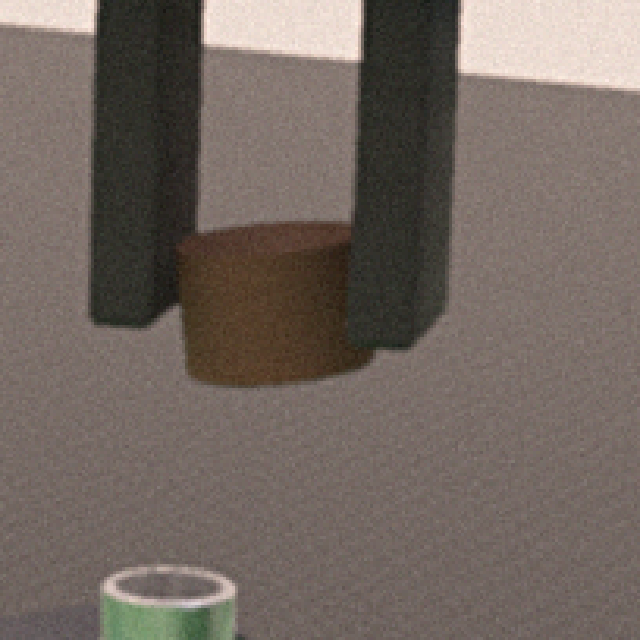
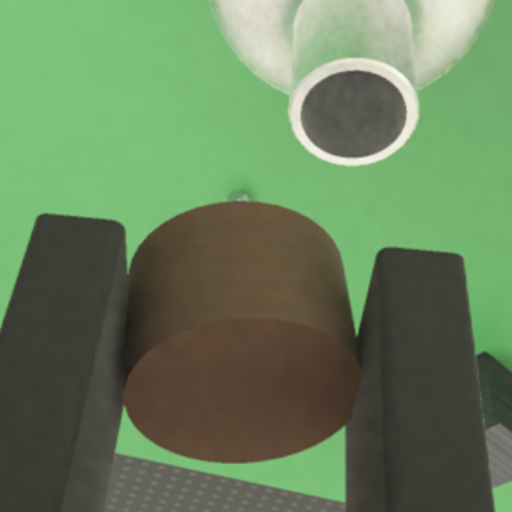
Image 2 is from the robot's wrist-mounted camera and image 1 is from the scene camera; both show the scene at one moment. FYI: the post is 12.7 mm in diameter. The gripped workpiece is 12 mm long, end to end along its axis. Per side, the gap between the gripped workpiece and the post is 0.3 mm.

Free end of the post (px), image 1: (169, 585)
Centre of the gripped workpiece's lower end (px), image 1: (281, 366)
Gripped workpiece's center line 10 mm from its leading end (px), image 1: (271, 261)
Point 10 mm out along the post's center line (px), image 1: (172, 483)
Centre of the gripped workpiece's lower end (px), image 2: (236, 279)
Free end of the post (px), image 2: (353, 116)
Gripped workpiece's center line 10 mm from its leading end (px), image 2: (243, 374)
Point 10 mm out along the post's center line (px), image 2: (354, 182)
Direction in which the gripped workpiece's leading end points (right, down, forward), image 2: [-0.08, -0.75, 0.66]
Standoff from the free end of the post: 22 mm
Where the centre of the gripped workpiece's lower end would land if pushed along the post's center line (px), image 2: (253, 121)
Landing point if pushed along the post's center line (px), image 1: (272, 590)
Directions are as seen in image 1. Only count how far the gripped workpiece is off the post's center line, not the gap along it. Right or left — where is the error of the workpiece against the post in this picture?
Right
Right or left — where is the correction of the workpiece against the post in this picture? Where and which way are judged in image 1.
Left
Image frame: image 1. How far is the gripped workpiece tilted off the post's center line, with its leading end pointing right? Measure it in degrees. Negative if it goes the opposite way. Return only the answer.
7
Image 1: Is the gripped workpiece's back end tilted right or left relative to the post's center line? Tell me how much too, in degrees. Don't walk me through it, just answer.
Left, 7 deg
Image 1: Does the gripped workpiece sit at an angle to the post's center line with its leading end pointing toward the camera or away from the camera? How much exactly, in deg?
Toward, 1 deg
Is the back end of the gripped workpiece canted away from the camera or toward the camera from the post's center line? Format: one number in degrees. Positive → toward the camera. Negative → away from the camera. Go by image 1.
-1
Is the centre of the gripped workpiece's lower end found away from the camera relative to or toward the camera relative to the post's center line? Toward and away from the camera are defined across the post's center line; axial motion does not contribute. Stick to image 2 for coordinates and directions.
Away
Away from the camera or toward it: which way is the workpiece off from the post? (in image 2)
away
